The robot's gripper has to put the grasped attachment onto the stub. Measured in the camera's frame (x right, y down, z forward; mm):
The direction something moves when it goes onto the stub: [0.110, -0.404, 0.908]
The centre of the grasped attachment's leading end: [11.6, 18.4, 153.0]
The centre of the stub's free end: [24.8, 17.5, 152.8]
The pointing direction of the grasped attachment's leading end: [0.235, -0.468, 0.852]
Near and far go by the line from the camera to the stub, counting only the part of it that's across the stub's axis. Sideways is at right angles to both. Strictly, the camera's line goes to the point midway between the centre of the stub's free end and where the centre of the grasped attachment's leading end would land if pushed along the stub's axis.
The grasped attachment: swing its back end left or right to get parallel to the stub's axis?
right
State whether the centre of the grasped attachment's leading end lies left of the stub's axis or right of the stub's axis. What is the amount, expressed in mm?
left, 13.2 mm
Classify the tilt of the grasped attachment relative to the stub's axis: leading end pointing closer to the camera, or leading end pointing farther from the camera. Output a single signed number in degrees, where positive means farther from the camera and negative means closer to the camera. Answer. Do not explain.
-4
